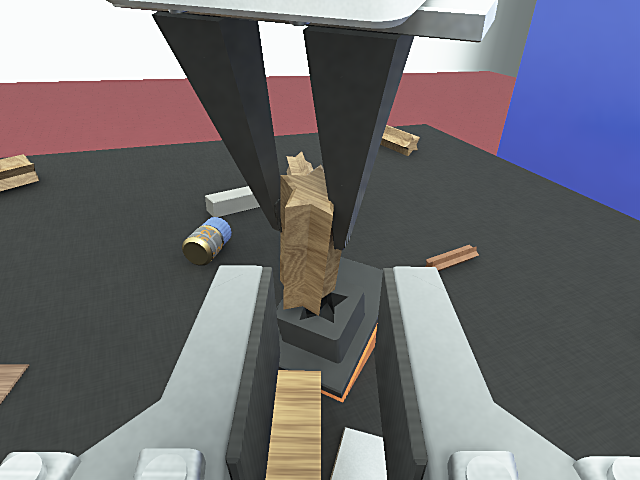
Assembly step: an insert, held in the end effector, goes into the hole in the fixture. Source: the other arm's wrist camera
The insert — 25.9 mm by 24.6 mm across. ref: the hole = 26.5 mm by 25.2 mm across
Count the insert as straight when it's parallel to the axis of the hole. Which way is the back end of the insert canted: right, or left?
It's canted right.
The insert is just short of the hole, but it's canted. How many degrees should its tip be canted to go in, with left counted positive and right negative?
-9°
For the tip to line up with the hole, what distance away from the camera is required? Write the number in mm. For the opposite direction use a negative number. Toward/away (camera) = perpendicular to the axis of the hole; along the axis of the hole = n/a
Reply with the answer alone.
1.5
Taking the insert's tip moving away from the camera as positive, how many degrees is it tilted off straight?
6°
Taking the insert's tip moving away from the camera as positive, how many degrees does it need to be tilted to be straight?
-6°
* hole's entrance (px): (320,302)
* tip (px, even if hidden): (305,293)
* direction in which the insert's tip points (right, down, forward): [-0.09, 0.65, 0.75]
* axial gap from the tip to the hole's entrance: 10.1 mm
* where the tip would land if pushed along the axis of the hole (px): (308,306)
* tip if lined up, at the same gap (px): (318,289)
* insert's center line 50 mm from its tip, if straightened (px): (290,213)
